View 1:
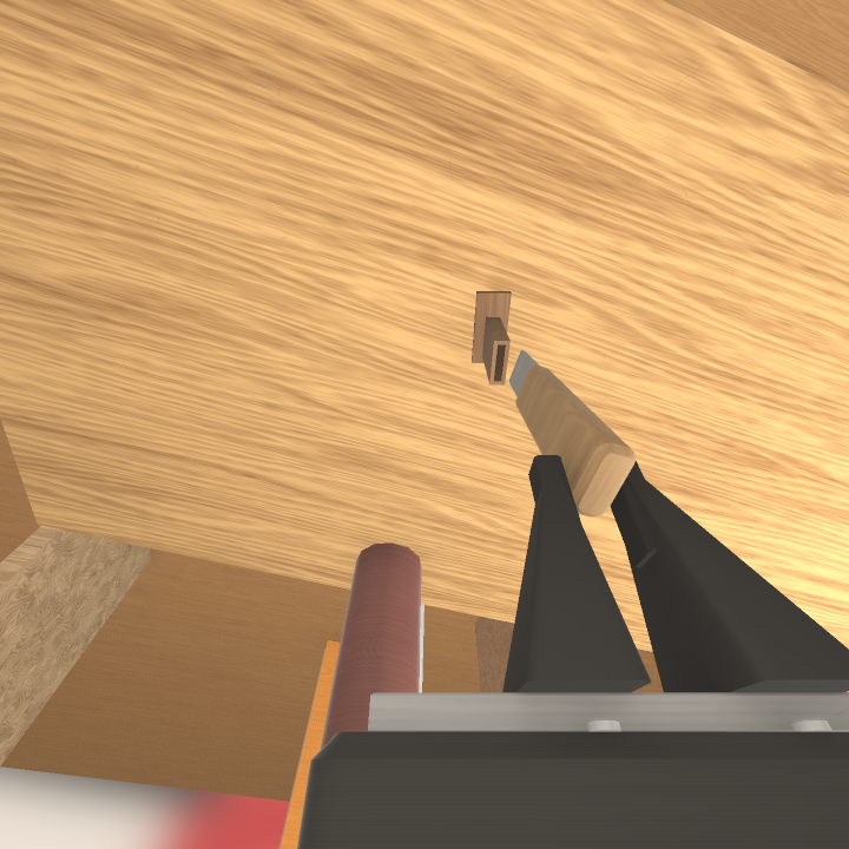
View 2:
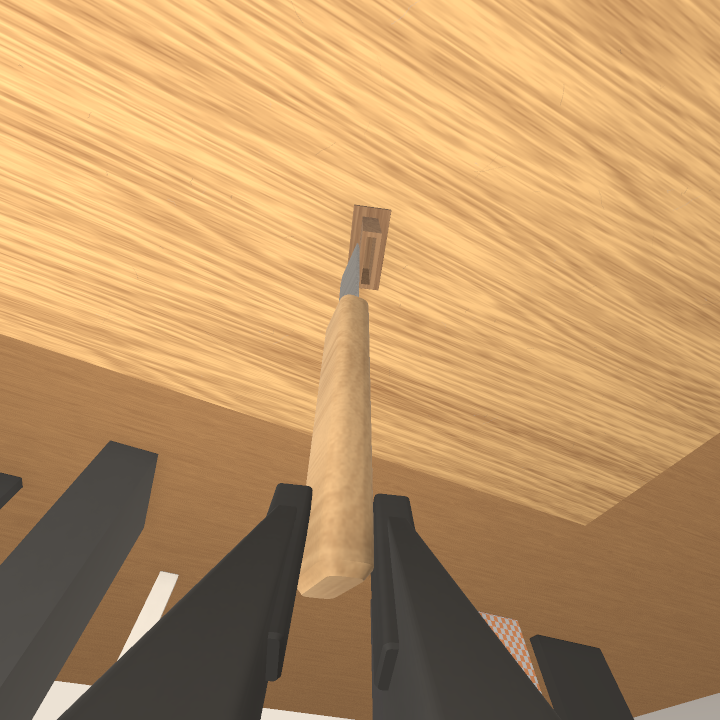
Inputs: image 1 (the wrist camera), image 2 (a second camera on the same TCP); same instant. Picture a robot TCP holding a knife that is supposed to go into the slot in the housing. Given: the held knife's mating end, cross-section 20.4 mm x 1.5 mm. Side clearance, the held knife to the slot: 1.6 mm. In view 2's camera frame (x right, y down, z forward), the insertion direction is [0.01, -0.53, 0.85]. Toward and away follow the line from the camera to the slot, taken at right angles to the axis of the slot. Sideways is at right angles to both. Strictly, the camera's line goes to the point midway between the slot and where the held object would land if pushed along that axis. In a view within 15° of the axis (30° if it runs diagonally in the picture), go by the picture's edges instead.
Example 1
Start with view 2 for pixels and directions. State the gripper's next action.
Swing the knife's tail end 11.5° toward the camera, pivoting on its tip. Turn it 16.5° counterclockwise, as seen from its tail end. Shift the knife 9.1 mm right. Then guide it straight in.
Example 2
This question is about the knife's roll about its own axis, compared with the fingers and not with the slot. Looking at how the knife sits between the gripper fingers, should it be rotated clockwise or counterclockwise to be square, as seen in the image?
Counterclockwise
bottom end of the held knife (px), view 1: (515, 365)
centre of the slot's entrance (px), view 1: (499, 363)
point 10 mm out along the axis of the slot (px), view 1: (502, 371)
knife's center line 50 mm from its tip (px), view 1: (533, 390)
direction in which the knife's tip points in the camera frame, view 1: [0.05, -0.37, 0.93]
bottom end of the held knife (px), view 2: (350, 260)
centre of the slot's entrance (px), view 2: (368, 261)
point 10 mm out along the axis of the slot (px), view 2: (368, 267)
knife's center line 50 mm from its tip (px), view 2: (346, 321)
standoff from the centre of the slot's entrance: 1.9 mm
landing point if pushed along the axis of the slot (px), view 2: (350, 259)
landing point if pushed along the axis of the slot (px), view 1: (515, 363)
